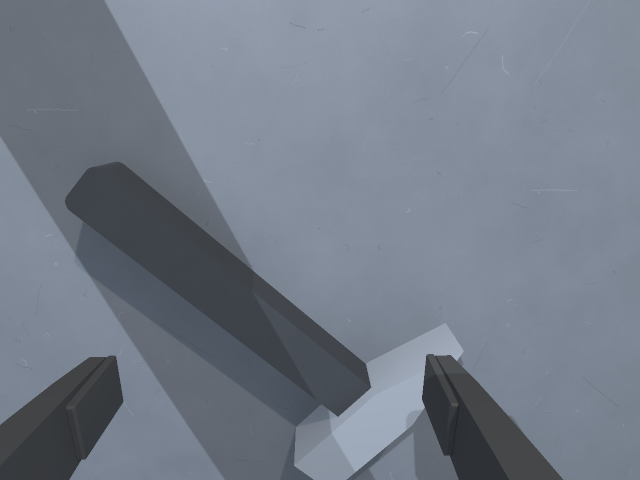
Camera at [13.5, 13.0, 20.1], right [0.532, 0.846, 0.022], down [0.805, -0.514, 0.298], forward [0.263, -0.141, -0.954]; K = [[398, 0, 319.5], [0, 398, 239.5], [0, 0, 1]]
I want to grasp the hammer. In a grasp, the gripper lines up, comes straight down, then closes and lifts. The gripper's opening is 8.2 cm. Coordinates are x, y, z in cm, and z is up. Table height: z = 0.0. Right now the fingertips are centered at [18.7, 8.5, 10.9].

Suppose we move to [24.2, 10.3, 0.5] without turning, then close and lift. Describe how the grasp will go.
A finger hits the hammer on the way in.

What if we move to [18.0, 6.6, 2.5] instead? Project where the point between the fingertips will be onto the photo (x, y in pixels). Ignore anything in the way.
[247, 274]

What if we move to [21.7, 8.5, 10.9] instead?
[330, 450]

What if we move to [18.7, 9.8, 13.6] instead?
[314, 433]

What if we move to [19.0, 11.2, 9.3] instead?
[357, 309]

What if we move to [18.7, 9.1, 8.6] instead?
[294, 325]

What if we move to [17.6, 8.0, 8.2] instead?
[249, 309]

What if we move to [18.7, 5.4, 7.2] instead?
[212, 354]

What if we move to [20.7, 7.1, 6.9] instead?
[281, 367]
